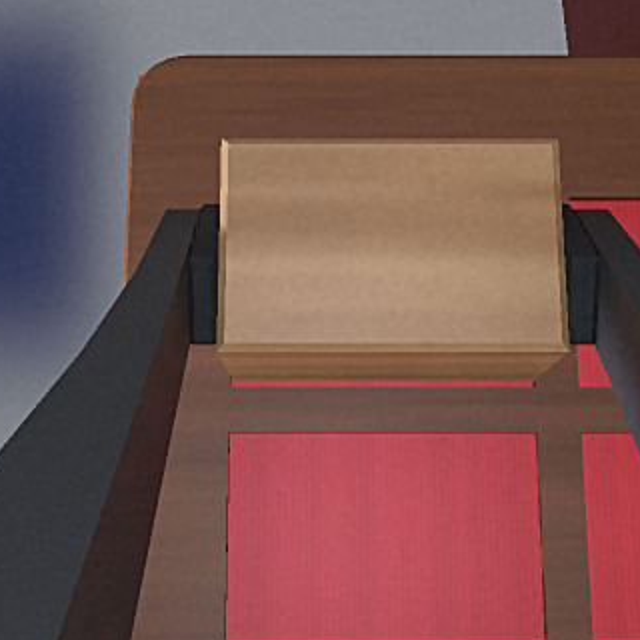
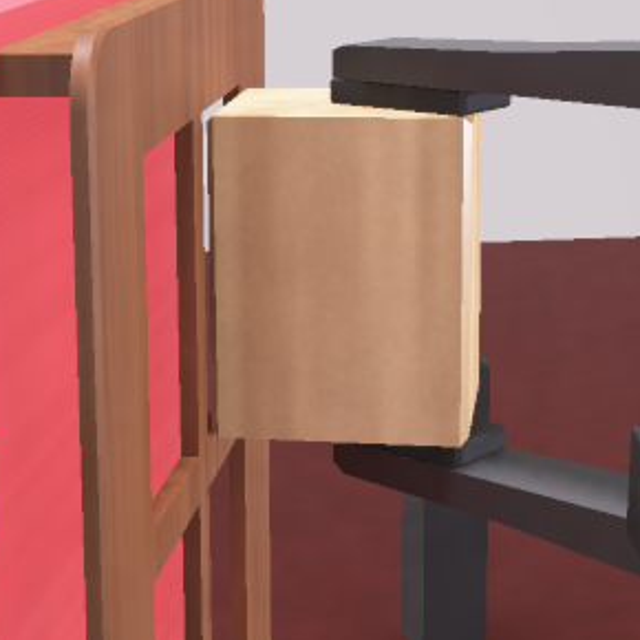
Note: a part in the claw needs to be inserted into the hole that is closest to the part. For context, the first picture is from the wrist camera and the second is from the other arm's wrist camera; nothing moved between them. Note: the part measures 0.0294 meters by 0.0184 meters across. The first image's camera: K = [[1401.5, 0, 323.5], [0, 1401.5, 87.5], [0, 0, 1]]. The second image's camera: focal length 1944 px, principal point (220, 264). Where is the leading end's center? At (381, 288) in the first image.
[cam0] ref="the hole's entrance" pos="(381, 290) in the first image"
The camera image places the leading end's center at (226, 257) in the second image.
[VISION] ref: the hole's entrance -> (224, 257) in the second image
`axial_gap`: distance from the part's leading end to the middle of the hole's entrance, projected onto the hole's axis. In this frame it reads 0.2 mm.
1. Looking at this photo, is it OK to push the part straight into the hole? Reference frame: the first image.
Yes. It's lined up and straight, so push it straight in.
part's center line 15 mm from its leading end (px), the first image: (387, 259)
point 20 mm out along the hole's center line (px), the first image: (390, 250)
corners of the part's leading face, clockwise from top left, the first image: (243, 205), (517, 205), (524, 375), (240, 375)
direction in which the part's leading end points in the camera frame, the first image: [0.00, 0.31, 0.95]
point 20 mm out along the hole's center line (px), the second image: (438, 262)
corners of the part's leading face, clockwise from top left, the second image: (206, 122), (240, 95), (244, 376), (212, 427)
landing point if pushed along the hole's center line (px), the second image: (224, 257)
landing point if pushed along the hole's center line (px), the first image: (381, 289)
